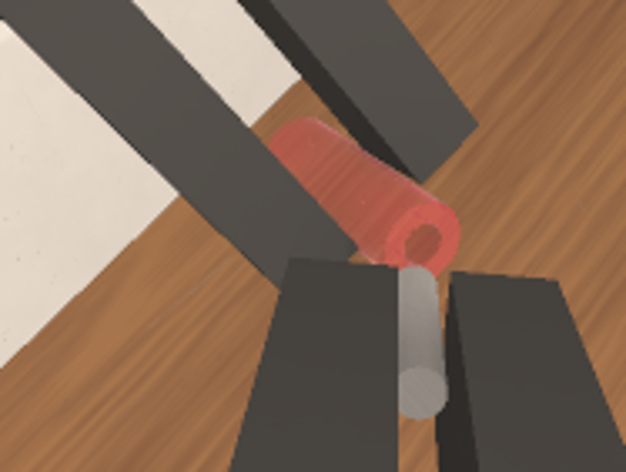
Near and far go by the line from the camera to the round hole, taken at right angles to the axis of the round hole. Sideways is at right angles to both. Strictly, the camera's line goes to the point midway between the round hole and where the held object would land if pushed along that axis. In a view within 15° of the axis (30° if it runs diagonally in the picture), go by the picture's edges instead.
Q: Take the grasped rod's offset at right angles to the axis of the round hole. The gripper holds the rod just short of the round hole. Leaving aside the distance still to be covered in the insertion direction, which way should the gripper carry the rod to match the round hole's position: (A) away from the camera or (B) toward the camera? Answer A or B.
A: A
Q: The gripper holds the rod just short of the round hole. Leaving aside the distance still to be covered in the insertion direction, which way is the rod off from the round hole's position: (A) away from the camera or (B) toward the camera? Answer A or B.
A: B
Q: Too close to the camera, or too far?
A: Too close.
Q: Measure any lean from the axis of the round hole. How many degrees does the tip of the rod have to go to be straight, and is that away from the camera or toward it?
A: 31°, toward the camera
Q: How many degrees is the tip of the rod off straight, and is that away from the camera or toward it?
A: 31°, away from the camera
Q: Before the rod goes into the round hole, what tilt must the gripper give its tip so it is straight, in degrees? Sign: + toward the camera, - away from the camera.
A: +31°
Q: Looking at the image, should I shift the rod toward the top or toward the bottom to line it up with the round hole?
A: Shift it toward the top of the image.
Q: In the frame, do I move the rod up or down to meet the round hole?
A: up
